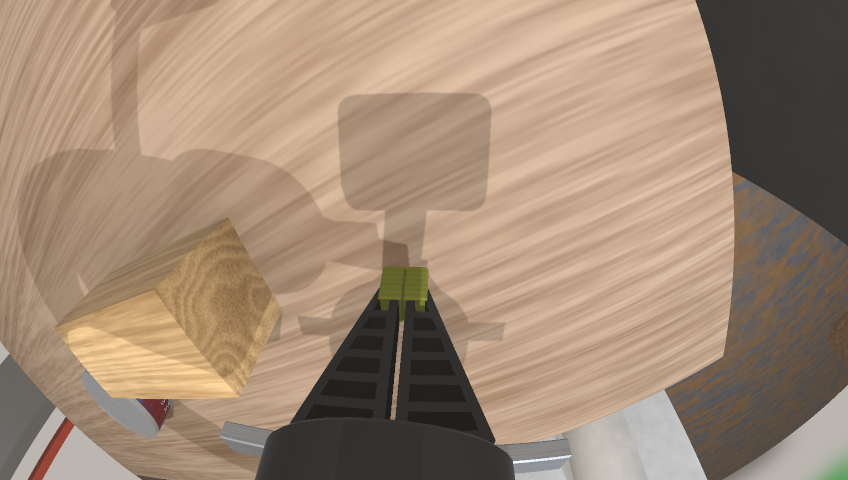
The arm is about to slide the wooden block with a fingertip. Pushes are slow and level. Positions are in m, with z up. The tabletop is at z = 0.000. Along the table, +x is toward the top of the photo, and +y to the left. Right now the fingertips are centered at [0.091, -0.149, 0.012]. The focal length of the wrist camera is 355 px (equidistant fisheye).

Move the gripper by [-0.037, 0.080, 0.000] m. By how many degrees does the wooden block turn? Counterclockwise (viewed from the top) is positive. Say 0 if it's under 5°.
-15

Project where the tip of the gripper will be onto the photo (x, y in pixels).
[256, 331]

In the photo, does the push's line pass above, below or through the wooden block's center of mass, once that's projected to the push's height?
Below it
